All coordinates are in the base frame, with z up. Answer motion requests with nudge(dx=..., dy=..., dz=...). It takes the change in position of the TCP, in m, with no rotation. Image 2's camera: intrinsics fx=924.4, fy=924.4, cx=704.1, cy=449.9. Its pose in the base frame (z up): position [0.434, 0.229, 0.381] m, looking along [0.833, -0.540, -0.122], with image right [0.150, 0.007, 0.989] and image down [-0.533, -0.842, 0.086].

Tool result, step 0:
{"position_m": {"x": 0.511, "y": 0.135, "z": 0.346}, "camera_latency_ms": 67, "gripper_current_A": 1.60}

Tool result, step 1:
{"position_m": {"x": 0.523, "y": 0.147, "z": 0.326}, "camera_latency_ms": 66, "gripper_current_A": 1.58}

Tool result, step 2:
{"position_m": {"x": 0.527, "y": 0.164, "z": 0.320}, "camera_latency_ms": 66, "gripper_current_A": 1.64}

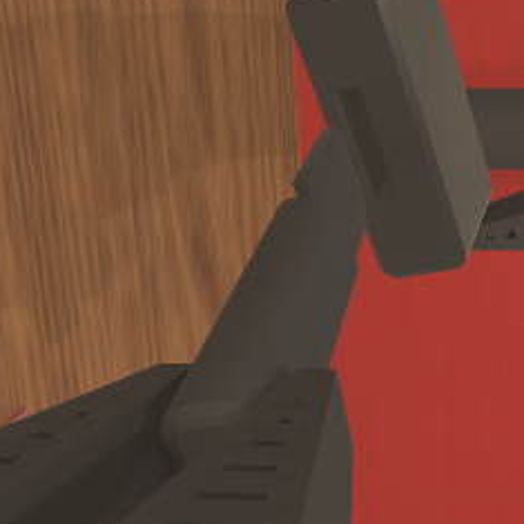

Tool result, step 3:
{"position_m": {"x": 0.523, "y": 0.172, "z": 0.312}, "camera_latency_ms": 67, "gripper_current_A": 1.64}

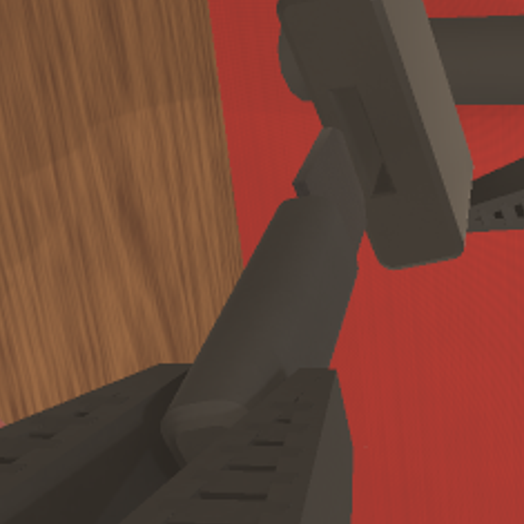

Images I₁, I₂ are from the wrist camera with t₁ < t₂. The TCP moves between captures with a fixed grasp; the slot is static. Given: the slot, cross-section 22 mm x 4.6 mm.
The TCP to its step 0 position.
nudge(dx=-0.012, dy=-0.037, dz=0.034)
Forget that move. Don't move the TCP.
nudge(dx=0.000, dy=0.000, dz=0.000)
